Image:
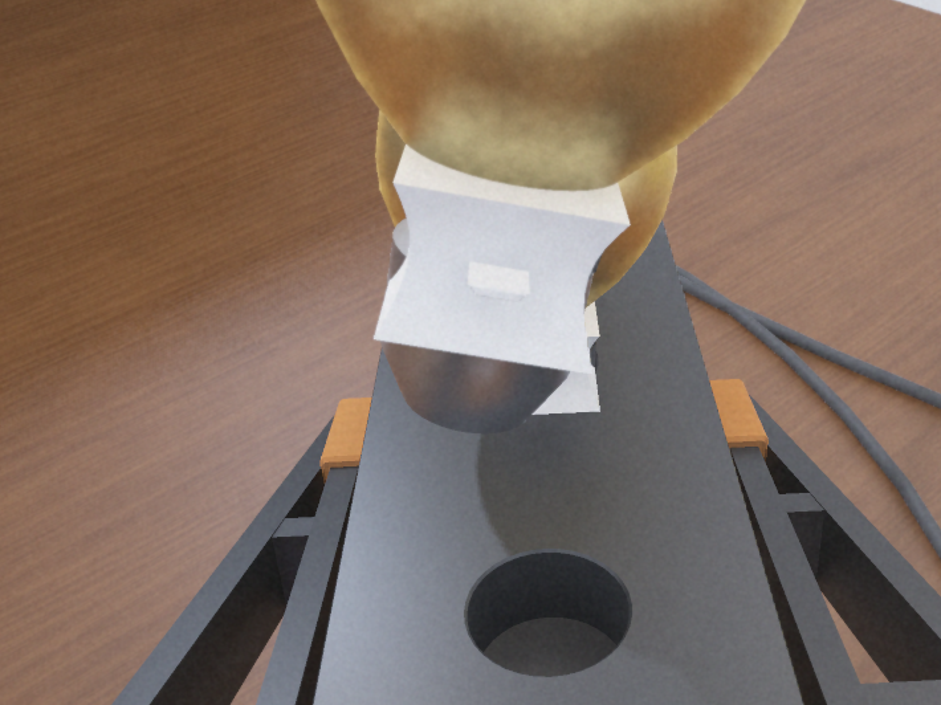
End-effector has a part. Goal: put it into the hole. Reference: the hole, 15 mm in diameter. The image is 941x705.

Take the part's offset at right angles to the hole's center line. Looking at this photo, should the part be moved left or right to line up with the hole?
It should be moved right.

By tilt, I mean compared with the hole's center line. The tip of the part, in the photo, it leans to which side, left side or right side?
left

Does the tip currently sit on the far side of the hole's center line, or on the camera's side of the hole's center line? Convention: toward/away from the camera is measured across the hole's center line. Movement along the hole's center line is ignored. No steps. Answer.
Far side

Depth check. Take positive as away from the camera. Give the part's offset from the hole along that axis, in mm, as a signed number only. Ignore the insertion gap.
+1.0

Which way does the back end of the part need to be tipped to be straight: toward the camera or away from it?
The back end needs to be tipped toward the camera.

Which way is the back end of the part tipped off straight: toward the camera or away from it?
The back end is tipped away from the camera.
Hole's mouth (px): [547, 608]
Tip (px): [467, 397]
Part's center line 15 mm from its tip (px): [500, 219]
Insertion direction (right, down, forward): [0.05, 0.81, 0.58]
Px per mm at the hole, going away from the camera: 8.2

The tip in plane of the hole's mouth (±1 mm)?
No
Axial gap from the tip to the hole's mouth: 23.9 mm
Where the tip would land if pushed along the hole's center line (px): [489, 605]
